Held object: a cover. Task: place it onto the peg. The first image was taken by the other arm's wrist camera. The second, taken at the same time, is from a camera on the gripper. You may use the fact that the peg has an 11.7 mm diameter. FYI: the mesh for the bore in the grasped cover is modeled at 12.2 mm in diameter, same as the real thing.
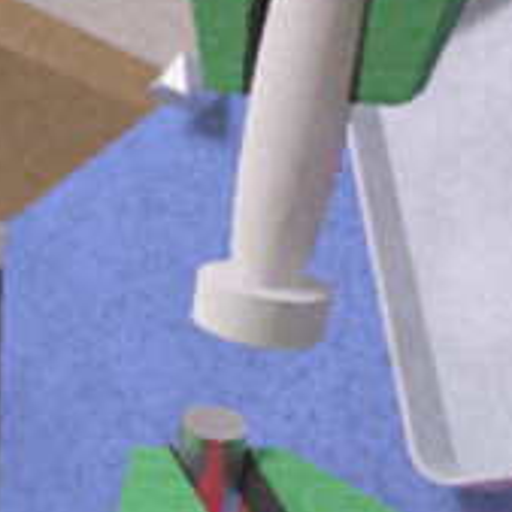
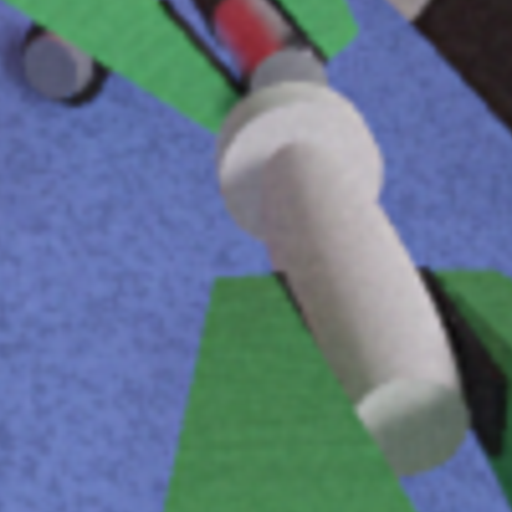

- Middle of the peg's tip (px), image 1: [214, 422]
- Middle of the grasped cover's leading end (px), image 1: [256, 325]
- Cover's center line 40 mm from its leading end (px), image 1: [306, 75]
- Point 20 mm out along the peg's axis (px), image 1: [227, 318]
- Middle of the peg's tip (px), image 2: [289, 86]
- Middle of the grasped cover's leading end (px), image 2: [290, 153]
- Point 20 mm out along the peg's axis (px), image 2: [318, 127]
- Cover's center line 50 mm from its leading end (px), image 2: [378, 357]
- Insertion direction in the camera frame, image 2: [-0.01, -0.25, 0.97]
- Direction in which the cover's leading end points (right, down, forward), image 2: [0.01, -0.33, 0.94]
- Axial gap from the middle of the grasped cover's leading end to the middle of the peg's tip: 18 mm
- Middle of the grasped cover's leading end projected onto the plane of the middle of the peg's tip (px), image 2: [266, 113]
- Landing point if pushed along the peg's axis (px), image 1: [242, 419]

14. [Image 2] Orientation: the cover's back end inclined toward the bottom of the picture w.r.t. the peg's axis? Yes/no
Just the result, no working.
Yes

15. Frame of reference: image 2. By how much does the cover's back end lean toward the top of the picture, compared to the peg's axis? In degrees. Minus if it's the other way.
-5

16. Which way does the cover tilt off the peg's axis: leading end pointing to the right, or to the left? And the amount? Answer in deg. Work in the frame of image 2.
Right, 1 degree

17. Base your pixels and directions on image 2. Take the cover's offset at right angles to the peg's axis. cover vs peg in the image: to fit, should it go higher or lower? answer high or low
high

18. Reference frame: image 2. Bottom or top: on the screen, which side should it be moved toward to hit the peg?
top
